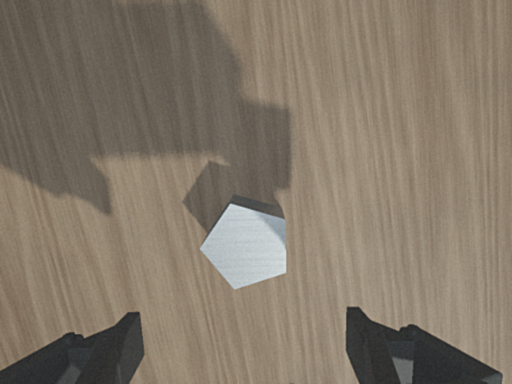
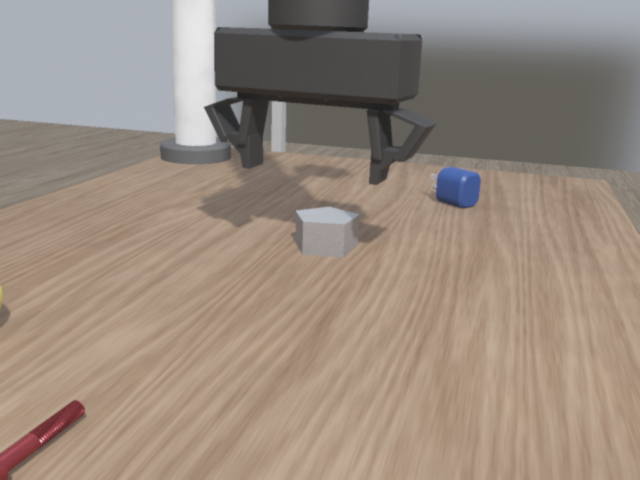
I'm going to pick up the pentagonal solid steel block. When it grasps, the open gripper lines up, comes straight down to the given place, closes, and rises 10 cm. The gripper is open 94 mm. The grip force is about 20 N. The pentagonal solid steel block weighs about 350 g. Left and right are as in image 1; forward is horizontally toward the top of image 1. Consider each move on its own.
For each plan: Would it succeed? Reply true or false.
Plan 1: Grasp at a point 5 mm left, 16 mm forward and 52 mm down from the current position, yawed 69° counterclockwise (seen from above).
true
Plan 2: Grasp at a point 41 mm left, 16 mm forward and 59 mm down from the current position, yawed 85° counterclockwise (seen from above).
false
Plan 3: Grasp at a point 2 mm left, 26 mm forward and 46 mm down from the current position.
true
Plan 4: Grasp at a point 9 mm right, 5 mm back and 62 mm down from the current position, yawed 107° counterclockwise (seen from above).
false
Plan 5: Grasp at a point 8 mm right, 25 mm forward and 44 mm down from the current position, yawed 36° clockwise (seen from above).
true
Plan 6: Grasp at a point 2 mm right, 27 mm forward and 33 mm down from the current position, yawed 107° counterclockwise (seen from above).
false
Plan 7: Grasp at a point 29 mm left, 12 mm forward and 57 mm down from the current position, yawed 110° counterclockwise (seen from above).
false
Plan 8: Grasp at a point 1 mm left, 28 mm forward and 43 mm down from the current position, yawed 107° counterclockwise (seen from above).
true
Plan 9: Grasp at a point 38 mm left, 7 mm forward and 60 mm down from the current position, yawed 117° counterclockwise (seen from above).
false
